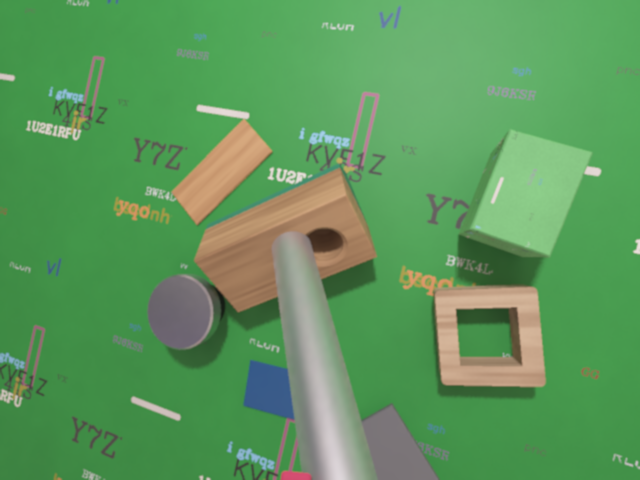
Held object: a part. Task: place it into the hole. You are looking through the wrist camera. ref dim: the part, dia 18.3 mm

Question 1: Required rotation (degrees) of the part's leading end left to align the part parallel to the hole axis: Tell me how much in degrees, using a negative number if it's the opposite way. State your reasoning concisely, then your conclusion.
Leading end at (291, 247)
50 mm back along its center line: (308, 330)
If it were straight, that would be at (289, 329)
The difference has a component of 19.1 px right
At about 2.84 px/mm, that's 19.1 / 2.84 = 6.7 mm
Its back end leans asin(6.7 / 50) = 8° that way, so its leading end points left
=> -8
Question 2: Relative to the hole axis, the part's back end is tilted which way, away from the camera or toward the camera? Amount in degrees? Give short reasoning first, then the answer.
If it were straight, the part would be seen about 35° from end-on
It's seen about 37° from end-on
Its back end leans 37 - 35 = 2° away from the camera, so its leading end points toward the camera
=> 2° away
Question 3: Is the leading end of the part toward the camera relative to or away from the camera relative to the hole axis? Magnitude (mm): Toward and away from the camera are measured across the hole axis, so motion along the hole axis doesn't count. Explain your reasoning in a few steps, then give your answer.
Leading end at (291, 247), hole at (323, 247)
Gap along the axis ≈ 1.4 mm
Pushed straight in, it lands at (291, 246)
Its miss has a component of 2.6 px toward the camera
Scale that way ≈ 1.76 px/mm
Offset = 2.6 / 1.76 = 1.5 mm
=> 1.5 mm toward
